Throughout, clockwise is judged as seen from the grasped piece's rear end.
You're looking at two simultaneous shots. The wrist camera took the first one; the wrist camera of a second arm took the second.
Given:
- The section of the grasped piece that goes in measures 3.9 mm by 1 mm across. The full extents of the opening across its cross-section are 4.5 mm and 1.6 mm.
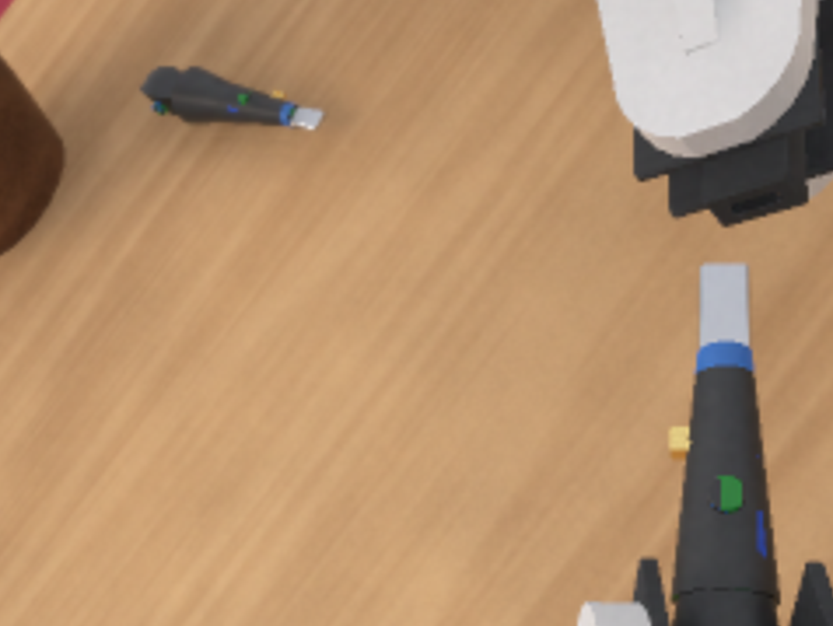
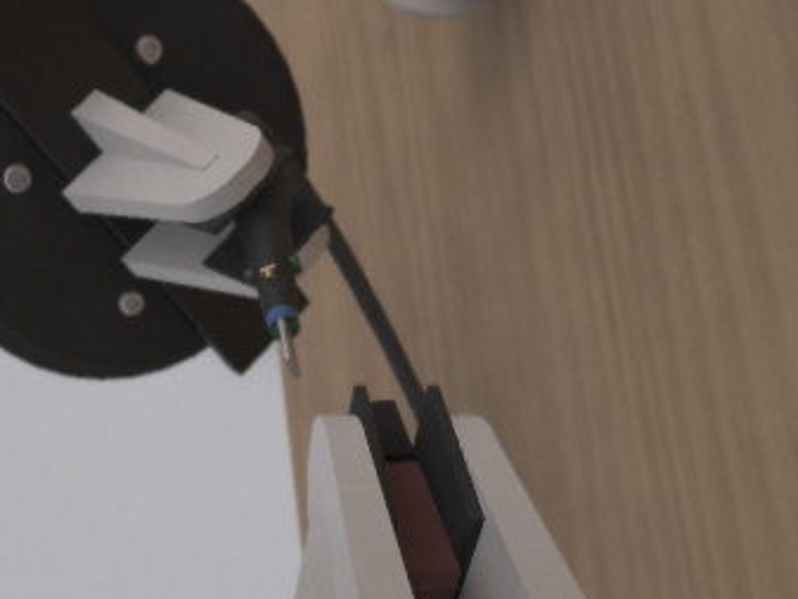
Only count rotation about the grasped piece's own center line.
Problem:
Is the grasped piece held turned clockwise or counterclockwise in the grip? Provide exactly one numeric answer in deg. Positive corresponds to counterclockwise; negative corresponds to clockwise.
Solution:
11.5
